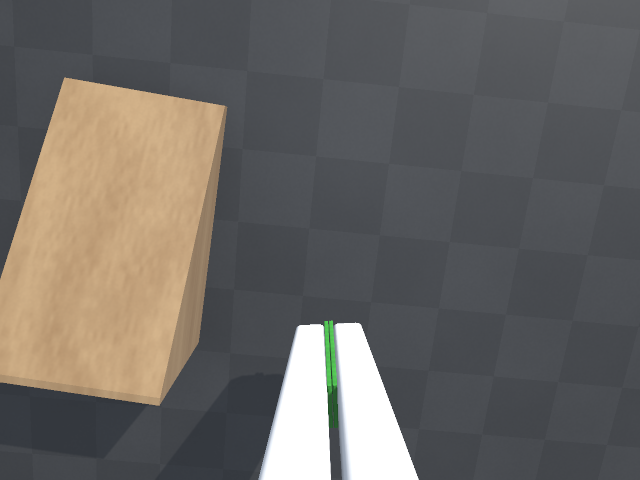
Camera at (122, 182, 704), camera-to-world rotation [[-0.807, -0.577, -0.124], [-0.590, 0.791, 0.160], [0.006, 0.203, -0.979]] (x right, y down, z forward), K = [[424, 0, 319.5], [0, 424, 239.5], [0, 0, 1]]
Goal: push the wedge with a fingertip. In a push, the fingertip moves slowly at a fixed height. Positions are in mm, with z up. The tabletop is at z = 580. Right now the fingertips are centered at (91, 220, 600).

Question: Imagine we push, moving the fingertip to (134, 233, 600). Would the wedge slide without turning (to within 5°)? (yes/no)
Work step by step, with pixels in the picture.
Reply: The push goes from (329, 341) to (159, 287).
In the picture, it goes mostly left.
The center of mass is at (118, 261). Projected to the push's height, it's at (102, 270).
The push's line passes through the center of mass.
Pushing left, through the center of mass, slides it with almost no turn.
Answer: yes
